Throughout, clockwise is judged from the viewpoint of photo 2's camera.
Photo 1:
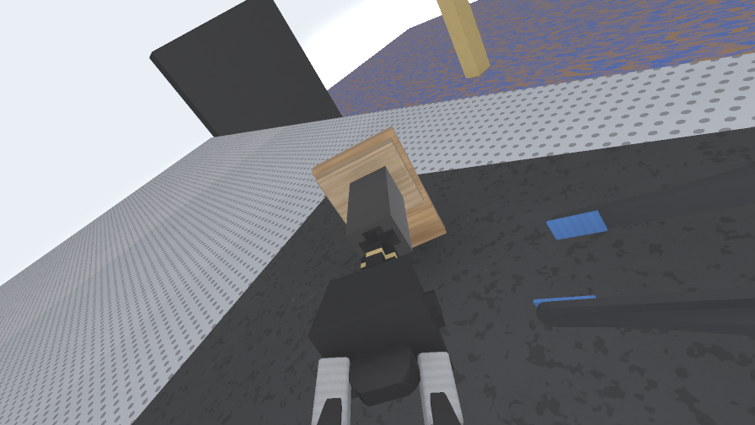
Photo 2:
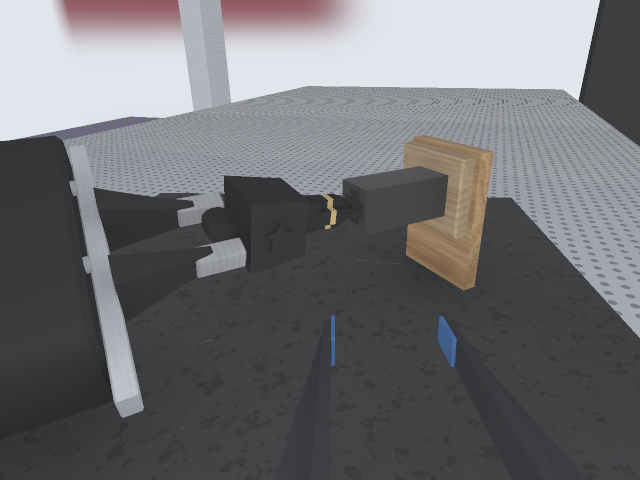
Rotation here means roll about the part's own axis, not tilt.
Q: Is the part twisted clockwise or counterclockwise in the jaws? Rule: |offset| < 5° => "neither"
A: Counterclockwise

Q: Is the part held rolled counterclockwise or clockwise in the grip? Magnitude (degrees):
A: Counterclockwise, 20°
